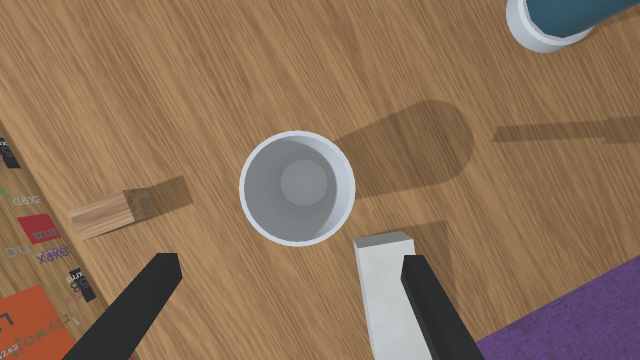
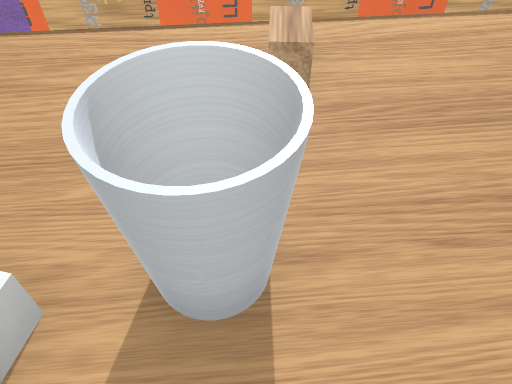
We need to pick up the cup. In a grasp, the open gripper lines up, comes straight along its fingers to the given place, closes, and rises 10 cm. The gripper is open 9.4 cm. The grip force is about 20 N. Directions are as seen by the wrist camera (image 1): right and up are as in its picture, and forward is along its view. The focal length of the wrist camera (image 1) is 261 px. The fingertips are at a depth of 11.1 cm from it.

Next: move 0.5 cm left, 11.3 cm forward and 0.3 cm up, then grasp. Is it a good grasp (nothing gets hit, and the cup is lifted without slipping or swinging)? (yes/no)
no

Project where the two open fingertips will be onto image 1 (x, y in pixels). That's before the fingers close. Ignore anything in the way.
(245, 217) and (355, 218)

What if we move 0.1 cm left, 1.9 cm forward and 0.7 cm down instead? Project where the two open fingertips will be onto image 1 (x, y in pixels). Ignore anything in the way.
(199, 264) and (387, 266)

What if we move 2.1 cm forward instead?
(203, 251) and (388, 252)
